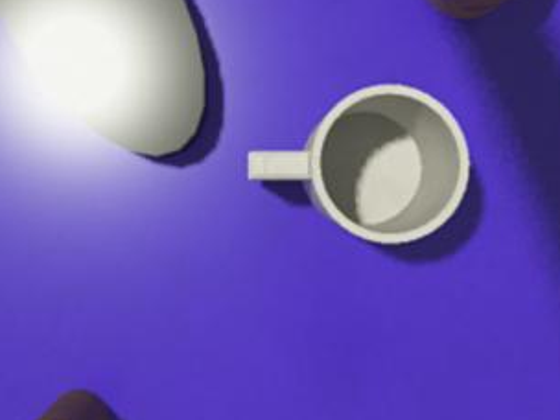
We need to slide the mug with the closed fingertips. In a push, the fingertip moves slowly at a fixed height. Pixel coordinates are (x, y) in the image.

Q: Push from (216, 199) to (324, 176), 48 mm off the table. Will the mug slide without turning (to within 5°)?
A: Yes.
